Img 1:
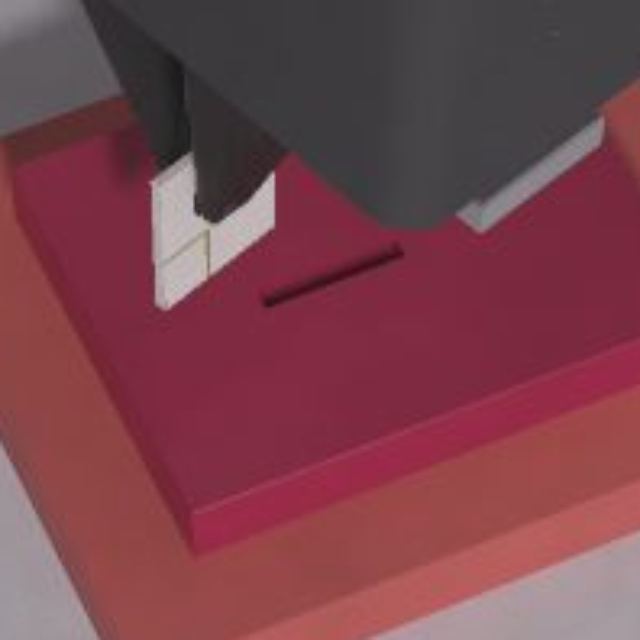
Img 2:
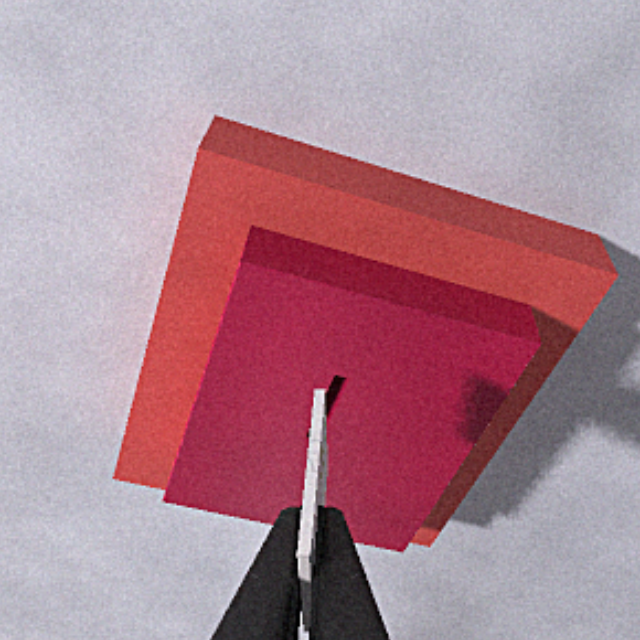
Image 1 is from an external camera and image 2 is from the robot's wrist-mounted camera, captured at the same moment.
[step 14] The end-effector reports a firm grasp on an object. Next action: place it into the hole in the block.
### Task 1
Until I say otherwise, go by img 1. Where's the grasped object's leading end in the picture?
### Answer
(215, 265)

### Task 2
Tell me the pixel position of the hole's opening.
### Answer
(330, 273)

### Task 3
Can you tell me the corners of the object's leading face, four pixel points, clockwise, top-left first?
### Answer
(155, 304), (265, 218), (274, 226), (165, 312)

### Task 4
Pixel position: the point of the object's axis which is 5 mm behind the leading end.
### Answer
(215, 246)

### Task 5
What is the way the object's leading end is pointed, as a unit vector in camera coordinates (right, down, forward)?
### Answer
[0.01, 0.44, 0.90]

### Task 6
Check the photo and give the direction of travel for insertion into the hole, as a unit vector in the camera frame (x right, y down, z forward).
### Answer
[0.01, 0.44, 0.90]

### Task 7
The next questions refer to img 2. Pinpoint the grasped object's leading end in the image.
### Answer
(321, 428)

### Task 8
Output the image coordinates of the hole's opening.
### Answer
(326, 409)

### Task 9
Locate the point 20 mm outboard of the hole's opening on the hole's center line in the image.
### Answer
(320, 480)

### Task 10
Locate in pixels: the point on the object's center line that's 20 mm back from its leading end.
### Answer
(313, 523)

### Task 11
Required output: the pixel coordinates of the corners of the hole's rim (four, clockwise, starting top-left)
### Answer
(334, 374), (349, 378), (319, 440), (305, 437)

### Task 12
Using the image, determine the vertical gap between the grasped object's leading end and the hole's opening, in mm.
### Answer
25.0

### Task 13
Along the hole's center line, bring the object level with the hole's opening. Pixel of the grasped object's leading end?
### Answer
(329, 339)

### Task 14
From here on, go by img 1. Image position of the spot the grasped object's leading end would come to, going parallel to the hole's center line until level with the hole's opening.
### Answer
(216, 354)

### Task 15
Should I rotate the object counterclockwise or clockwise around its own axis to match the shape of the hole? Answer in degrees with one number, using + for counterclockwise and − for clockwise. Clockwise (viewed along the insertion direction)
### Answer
-19

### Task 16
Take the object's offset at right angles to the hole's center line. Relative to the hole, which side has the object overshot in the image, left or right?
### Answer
Left

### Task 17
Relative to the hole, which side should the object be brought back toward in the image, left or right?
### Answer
Right

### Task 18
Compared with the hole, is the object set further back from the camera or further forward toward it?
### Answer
Further forward

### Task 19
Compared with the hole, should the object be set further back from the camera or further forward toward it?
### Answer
Further back
